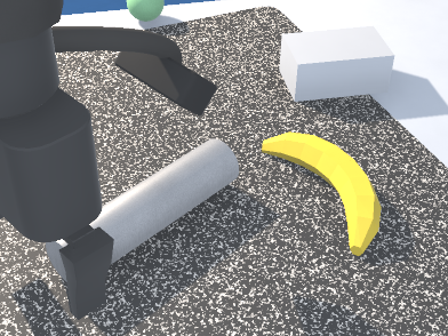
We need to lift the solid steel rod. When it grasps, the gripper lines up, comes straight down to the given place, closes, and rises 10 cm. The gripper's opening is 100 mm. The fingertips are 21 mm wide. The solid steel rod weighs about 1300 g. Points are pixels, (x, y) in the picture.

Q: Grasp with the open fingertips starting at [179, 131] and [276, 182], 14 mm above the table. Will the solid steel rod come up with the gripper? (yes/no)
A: no
